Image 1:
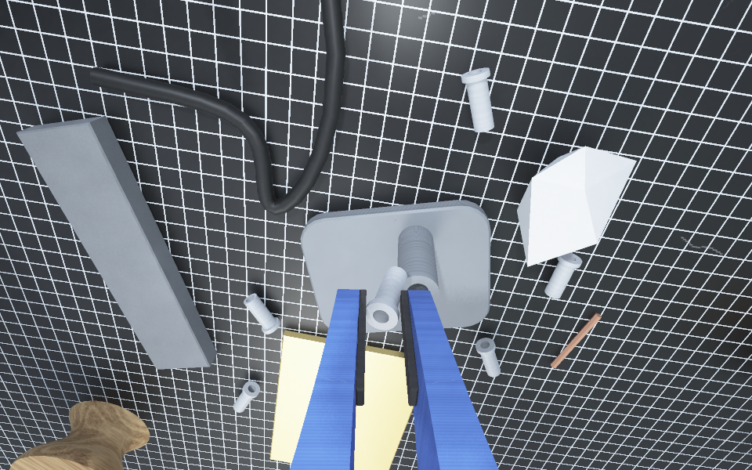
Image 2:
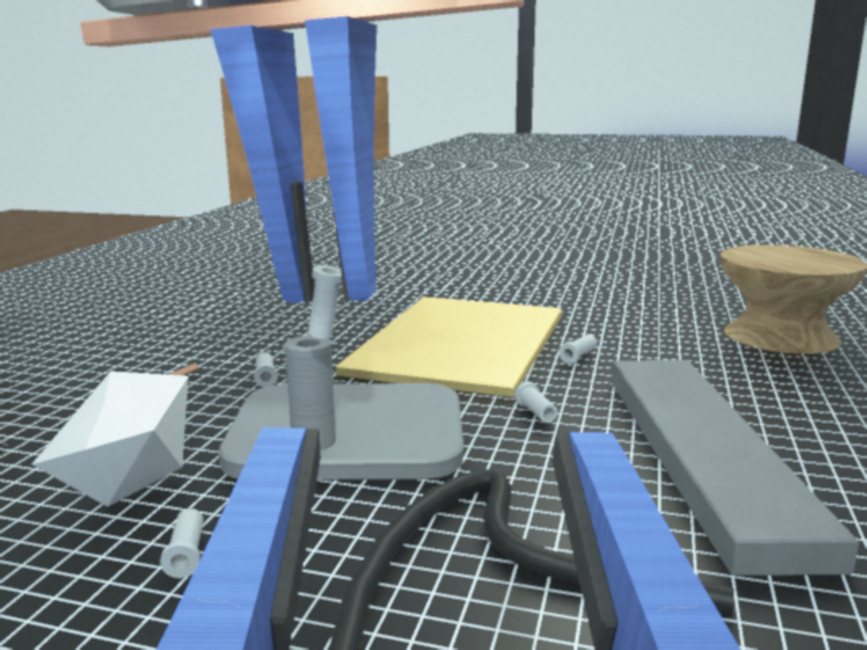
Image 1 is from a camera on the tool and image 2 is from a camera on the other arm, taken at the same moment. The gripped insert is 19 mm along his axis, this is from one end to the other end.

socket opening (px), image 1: (417, 292)
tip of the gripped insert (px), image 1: (396, 275)
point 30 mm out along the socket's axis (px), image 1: (421, 362)
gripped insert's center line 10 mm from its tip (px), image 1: (388, 295)
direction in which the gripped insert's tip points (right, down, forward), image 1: [0.26, -0.48, 0.84]
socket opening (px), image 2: (308, 342)
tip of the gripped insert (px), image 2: (320, 333)
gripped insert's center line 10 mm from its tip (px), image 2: (324, 301)
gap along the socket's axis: 7.1 mm
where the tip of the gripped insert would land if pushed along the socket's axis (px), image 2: (321, 357)
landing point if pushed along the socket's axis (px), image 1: (396, 262)
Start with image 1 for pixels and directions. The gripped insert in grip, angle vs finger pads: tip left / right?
right
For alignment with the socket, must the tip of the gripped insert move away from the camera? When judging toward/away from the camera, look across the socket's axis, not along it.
yes
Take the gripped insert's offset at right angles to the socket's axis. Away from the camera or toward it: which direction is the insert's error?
Toward the camera.
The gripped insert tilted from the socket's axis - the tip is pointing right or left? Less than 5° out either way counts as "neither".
right
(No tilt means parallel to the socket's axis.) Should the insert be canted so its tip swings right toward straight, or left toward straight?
Left
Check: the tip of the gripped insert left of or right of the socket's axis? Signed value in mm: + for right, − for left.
-6.8
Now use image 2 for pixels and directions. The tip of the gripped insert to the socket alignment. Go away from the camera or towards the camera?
away
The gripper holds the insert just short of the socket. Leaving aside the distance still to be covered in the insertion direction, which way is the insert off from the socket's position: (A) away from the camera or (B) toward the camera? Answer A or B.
B
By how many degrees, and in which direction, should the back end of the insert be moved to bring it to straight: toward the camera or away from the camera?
4°, away from the camera
